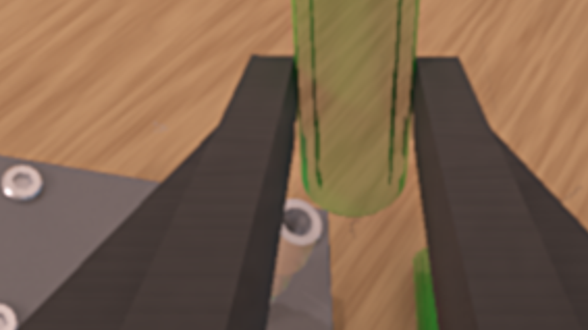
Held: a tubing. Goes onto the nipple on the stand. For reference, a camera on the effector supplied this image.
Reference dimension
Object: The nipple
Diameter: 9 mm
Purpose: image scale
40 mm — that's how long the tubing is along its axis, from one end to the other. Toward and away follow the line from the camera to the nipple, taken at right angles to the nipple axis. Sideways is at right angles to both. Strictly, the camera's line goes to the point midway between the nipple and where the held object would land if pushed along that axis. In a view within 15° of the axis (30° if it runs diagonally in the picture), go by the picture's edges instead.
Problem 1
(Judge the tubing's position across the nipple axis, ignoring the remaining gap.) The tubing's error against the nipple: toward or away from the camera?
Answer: Toward
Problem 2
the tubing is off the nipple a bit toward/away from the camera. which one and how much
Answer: toward, 4 mm
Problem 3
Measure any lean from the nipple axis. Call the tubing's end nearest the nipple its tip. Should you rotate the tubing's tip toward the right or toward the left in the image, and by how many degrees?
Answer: Toward the left, 20.4°
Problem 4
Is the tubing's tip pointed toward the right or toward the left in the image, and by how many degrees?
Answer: Toward the right, 20.4°
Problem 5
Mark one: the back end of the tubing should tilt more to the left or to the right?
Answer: right
